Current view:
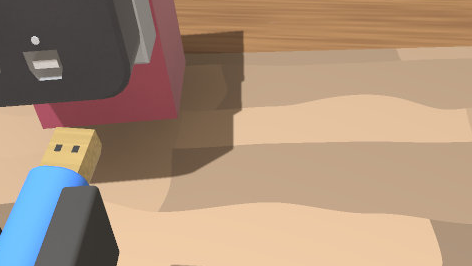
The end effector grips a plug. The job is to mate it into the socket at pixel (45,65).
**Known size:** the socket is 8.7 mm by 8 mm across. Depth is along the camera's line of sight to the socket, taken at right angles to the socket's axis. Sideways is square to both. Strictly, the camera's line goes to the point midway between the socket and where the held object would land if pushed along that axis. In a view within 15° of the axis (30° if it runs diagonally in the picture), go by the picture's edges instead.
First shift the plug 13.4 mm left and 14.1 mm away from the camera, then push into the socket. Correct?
No. Tilt the plug's back end 18.8 deg towards the camera, pivoting on its tip. Then make that move, and guide it straight in.
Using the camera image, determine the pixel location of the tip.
[82, 139]
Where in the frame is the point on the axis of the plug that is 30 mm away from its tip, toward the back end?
[32, 263]
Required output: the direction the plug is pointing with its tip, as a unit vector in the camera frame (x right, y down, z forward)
[0.10, -0.86, 0.50]
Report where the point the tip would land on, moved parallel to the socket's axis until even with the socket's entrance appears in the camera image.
[114, 49]
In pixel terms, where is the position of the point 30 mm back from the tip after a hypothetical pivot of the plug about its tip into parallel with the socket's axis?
[47, 234]
